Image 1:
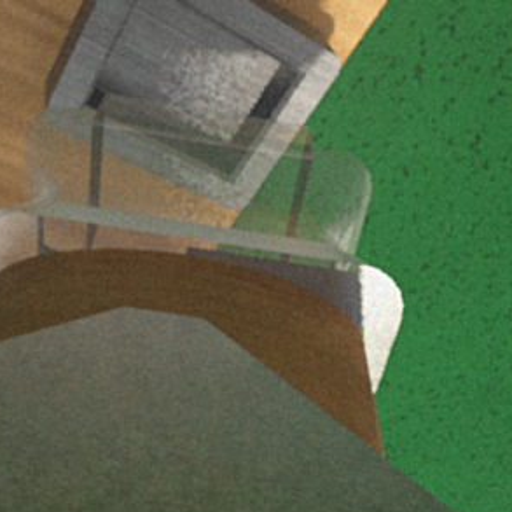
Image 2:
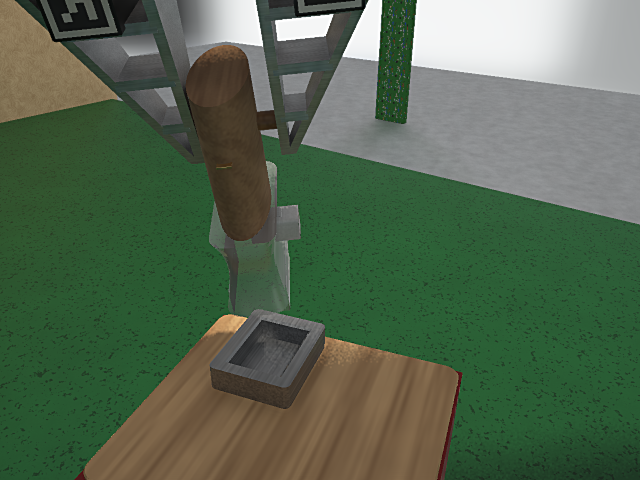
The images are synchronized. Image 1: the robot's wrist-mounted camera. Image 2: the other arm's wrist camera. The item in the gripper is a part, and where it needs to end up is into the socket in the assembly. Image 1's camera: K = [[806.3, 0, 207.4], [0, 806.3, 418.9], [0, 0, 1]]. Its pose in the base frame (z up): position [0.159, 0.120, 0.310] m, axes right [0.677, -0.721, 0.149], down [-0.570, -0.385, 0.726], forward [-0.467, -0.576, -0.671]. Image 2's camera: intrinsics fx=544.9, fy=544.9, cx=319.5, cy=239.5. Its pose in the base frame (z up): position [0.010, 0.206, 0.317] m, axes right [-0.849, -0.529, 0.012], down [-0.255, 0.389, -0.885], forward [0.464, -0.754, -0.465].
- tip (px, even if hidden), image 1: (198, 175)
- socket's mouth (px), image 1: (193, 91)
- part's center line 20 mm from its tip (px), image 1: (189, 236)
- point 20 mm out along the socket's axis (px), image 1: (210, 148)
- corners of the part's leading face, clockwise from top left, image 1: (112, 94), (302, 125), (276, 247), (104, 221)
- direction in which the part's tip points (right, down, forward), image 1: [0.05, -0.63, 0.77]
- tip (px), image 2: (263, 286)
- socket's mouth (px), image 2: (270, 344)
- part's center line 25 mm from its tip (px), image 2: (253, 237)
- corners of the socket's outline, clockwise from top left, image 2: (261, 318), (309, 329), (279, 374), (227, 360)
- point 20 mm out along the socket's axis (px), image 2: (268, 304)
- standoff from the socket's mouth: 31.2 mm
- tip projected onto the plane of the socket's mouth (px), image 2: (266, 350)
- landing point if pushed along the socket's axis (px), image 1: (173, 82)
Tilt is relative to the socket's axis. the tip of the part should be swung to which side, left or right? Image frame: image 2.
left
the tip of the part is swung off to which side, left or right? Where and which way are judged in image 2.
right
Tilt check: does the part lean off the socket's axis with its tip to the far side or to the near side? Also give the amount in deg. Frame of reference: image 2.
12° to the far side
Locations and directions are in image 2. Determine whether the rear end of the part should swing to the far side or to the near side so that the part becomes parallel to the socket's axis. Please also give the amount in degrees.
12° to the far side
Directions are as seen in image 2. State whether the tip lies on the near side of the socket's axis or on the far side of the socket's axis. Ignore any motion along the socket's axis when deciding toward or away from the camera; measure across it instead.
near side
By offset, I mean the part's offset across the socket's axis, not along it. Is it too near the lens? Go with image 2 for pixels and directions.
Yes
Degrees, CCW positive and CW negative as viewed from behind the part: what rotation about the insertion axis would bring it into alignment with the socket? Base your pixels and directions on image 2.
-23°
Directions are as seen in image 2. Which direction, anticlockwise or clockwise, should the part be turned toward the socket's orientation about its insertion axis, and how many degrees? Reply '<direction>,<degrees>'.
clockwise,23
